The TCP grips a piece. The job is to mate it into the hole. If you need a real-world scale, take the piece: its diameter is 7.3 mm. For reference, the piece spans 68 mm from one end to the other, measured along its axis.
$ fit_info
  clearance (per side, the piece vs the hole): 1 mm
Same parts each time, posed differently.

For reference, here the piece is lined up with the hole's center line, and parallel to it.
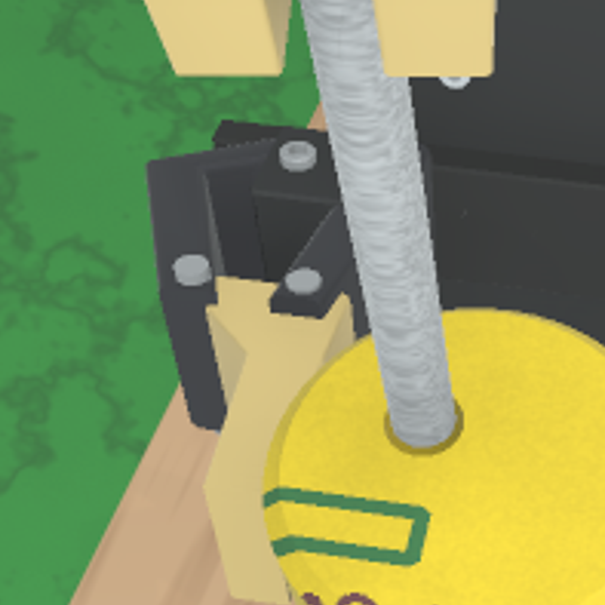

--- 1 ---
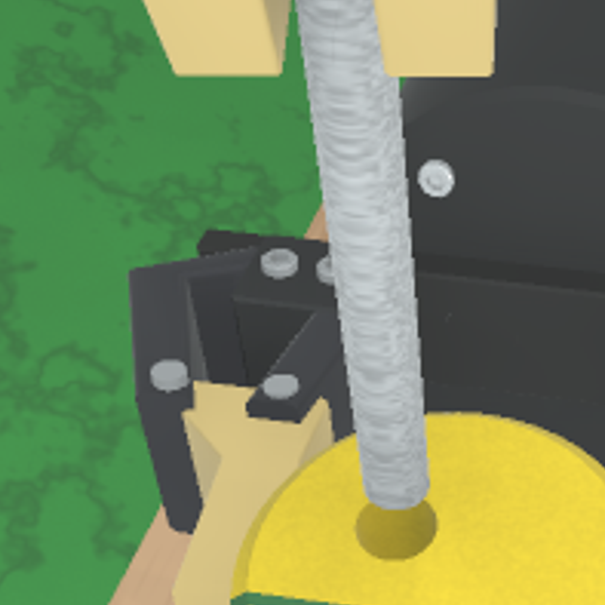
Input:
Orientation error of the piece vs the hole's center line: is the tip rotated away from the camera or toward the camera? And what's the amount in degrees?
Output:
Toward, 4.2 degrees
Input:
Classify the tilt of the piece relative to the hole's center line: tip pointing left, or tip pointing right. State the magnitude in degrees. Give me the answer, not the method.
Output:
Left, 3.9 degrees
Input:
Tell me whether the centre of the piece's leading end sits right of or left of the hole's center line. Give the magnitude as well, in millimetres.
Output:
Right, 1.0 mm
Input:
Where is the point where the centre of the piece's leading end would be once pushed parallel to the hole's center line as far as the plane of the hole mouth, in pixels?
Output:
(399, 500)

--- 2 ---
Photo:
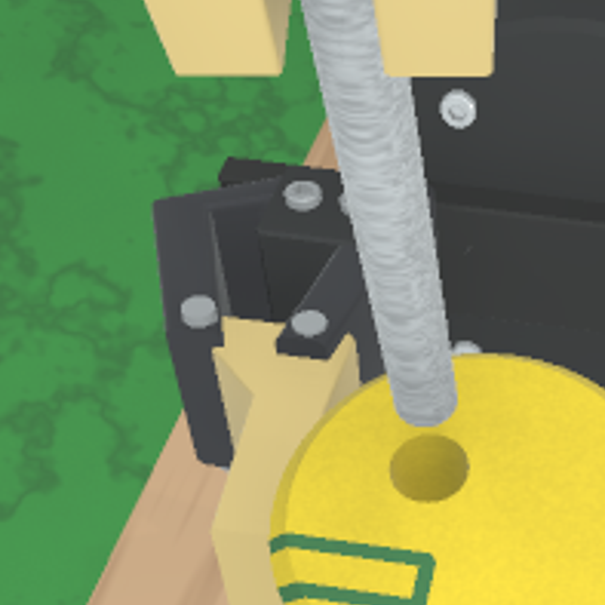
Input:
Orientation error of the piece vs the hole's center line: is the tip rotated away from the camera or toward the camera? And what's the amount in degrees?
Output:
Away, 2.7 degrees
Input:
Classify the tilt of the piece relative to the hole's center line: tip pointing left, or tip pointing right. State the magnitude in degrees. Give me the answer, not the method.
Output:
Right, 0.6 degrees
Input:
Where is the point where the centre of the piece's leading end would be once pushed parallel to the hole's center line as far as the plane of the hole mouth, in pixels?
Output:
(428, 418)

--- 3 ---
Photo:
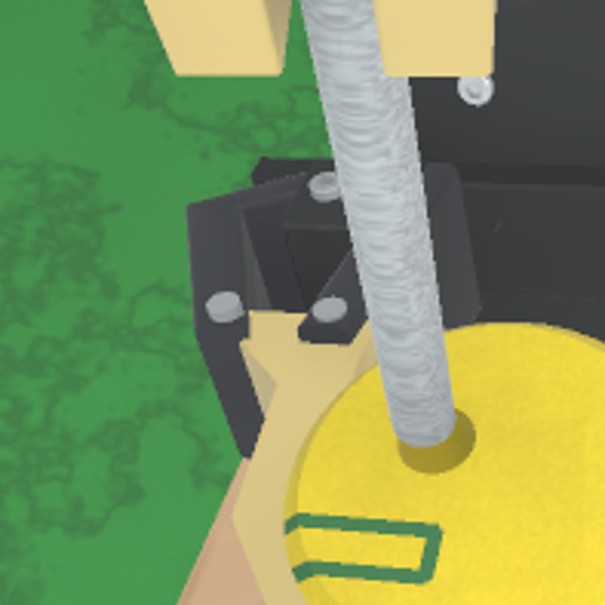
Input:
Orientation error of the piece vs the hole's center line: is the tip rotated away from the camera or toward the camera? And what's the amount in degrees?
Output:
Away, 2.6 degrees
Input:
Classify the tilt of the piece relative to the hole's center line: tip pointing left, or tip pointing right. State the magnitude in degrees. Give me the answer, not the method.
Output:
Left, 6.6 degrees
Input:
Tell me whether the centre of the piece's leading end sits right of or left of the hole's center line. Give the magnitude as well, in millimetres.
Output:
Left, 0.6 mm
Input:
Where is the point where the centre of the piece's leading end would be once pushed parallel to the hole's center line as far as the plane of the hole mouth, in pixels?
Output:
(427, 430)

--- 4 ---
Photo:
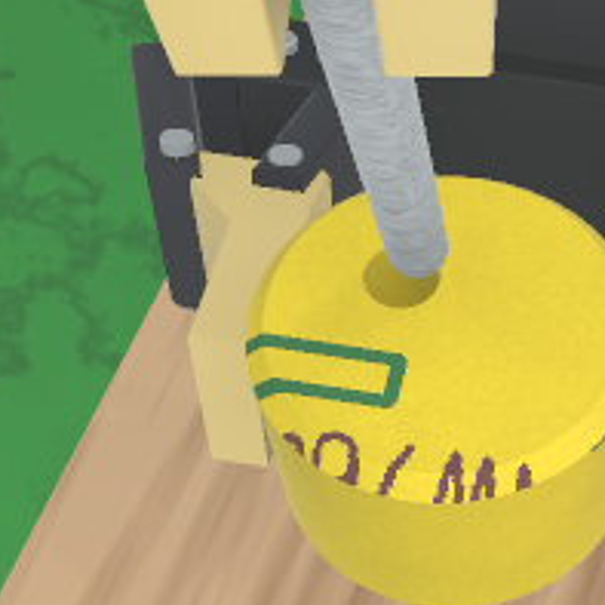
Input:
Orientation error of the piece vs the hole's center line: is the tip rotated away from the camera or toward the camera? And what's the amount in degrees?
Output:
Away, 21.4 degrees
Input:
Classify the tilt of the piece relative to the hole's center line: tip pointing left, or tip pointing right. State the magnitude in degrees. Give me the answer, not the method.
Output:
Right, 3.5 degrees
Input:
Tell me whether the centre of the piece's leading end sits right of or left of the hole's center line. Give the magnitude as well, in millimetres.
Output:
Right, 2.2 mm
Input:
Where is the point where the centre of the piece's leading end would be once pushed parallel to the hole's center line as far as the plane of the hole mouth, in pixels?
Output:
(419, 271)

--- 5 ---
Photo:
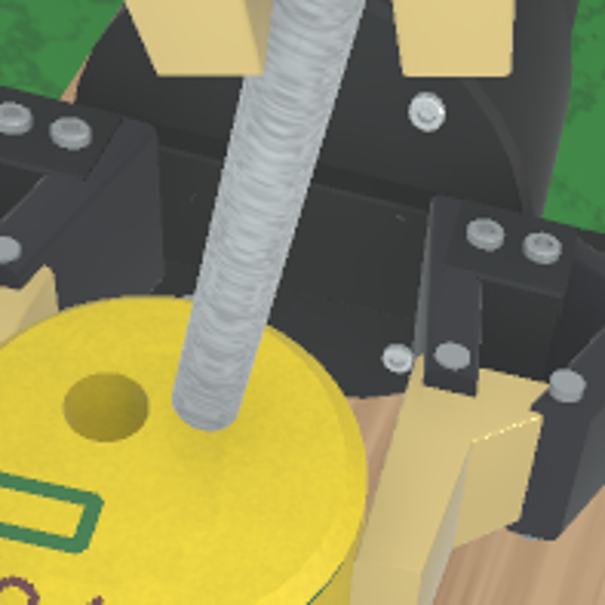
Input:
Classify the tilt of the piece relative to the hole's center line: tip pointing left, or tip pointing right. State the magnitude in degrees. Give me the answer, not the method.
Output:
Left, 12.8 degrees
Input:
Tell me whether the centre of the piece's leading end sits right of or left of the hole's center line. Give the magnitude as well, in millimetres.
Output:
Right, 10.5 mm
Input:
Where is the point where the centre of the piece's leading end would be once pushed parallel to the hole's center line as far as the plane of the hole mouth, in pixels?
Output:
(207, 414)

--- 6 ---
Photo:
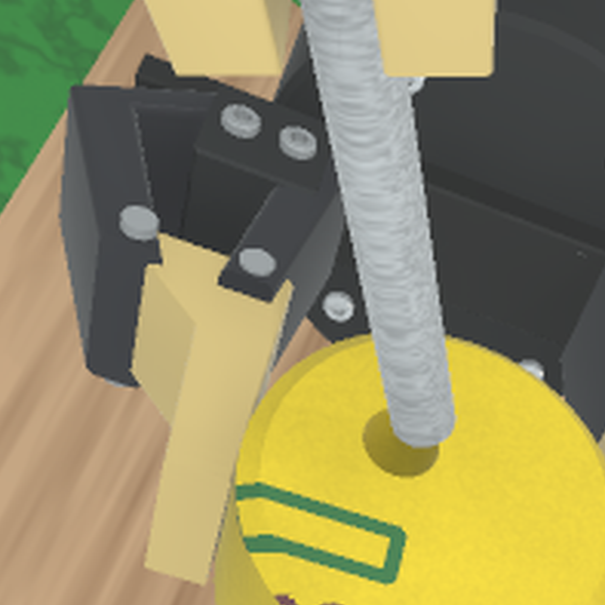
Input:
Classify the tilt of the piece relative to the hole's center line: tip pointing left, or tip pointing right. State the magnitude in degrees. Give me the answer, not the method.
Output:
Right, 19.3 degrees
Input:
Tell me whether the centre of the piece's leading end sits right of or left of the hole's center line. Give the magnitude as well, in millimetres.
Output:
Right, 1.3 mm
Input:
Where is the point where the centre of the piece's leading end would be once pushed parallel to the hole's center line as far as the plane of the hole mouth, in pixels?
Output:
(409, 450)
